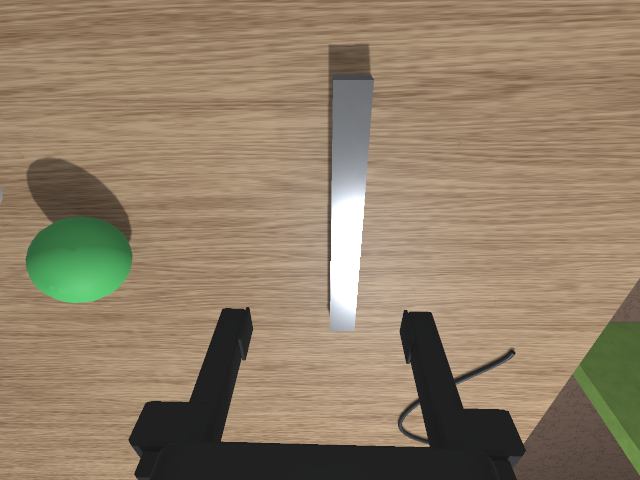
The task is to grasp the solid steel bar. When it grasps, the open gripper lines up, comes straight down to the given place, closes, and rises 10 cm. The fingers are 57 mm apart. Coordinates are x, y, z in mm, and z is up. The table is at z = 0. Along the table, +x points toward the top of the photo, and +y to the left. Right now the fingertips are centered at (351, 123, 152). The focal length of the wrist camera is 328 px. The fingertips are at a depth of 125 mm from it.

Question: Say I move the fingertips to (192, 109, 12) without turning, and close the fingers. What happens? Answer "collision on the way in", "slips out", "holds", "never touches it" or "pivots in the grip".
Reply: pivots in the grip

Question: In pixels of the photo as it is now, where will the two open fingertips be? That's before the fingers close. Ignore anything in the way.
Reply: (311, 317) and (368, 318)

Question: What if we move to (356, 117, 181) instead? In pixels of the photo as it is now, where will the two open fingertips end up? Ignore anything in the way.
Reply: (251, 381) and (442, 385)

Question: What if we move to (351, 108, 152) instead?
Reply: (290, 318) and (441, 321)

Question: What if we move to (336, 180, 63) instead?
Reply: (193, 224) and (282, 225)

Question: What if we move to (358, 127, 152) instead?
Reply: (240, 304) and (395, 307)
